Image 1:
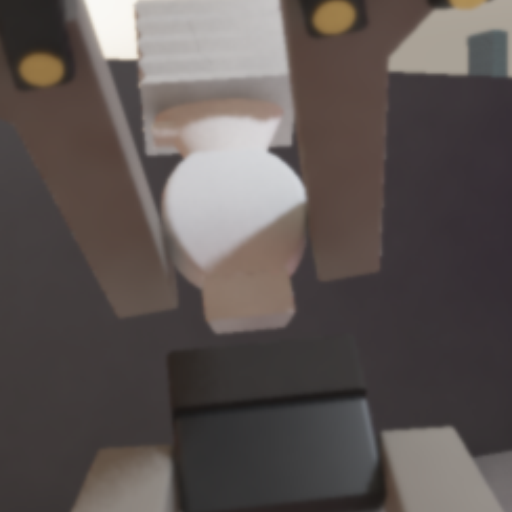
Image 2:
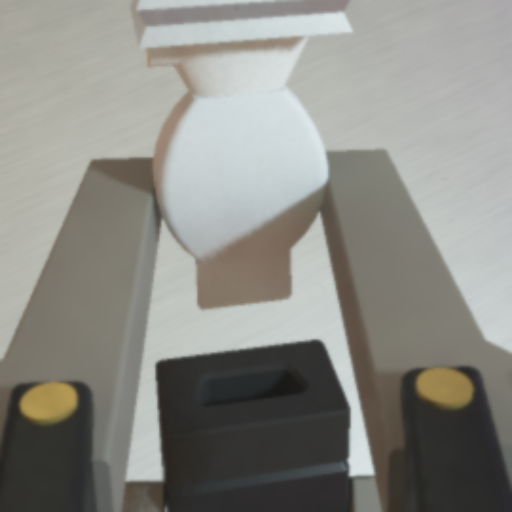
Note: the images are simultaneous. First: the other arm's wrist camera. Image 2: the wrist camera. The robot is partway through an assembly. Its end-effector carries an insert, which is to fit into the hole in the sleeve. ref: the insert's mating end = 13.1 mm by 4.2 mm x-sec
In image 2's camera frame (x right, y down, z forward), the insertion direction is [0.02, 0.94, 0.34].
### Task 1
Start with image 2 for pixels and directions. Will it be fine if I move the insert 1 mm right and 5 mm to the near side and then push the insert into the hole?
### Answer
Yes. It's already straight, so go ahead.

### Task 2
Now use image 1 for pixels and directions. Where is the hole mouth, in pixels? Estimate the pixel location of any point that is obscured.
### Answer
(259, 370)

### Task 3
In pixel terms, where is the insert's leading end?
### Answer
(250, 323)

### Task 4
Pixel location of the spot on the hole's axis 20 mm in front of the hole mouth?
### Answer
(241, 250)

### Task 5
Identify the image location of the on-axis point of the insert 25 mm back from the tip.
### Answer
(230, 189)

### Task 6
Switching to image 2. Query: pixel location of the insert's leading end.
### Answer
(243, 296)

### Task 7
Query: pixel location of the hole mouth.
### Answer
(249, 383)

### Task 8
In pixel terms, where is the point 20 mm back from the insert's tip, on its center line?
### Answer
(239, 167)

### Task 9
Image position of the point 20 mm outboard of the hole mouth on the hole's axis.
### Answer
(246, 257)

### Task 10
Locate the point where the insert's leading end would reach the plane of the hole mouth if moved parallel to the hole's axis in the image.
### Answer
(244, 359)

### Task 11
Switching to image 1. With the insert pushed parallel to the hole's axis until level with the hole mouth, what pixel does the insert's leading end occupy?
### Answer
(260, 387)

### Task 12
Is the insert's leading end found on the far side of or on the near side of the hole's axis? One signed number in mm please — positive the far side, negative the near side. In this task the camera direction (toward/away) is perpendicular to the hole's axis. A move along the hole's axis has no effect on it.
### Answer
5

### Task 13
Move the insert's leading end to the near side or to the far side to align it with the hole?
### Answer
near side
